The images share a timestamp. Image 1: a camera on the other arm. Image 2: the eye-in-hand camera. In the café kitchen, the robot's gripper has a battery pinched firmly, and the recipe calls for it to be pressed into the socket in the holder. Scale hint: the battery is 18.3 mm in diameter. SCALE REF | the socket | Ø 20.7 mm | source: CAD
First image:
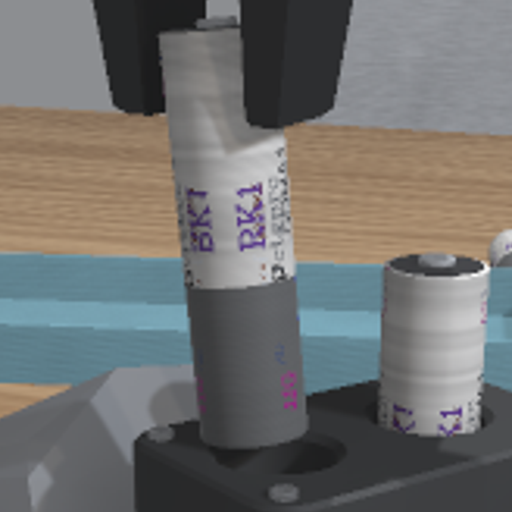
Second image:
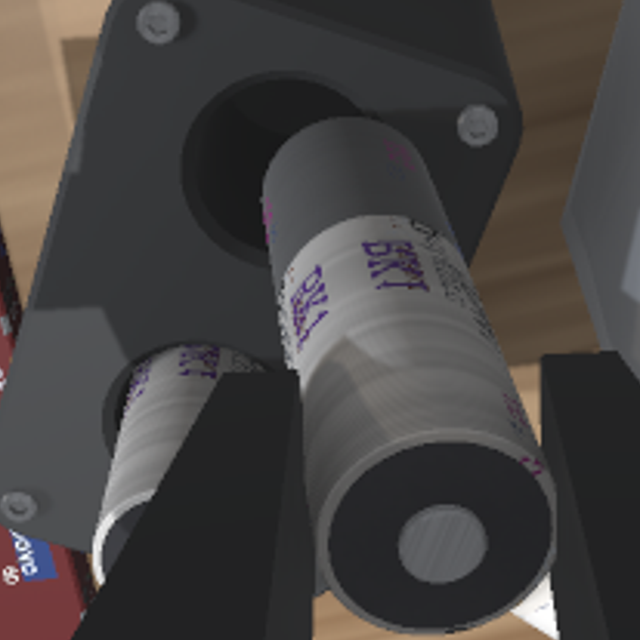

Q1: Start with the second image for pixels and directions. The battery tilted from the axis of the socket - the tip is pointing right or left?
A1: Left
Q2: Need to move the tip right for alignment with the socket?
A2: No
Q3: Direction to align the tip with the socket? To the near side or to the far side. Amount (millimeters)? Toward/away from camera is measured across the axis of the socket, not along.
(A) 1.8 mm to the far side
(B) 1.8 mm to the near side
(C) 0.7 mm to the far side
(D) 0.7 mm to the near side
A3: B
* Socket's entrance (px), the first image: (277, 450)
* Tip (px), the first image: (254, 434)
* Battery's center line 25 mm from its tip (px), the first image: (240, 286)
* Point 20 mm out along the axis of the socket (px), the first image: (278, 332)
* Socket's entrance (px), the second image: (289, 174)
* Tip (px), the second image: (346, 195)
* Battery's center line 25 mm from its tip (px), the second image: (374, 296)
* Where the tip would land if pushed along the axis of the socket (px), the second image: (346, 191)
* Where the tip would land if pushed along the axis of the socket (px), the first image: (254, 440)
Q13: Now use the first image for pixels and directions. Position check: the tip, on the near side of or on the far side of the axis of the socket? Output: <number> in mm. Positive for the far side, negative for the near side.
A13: 5.2
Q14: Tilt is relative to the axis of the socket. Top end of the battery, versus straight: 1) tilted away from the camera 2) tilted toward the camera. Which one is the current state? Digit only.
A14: 1
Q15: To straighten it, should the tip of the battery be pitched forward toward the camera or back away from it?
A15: The tip should be pitched back away from the camera.
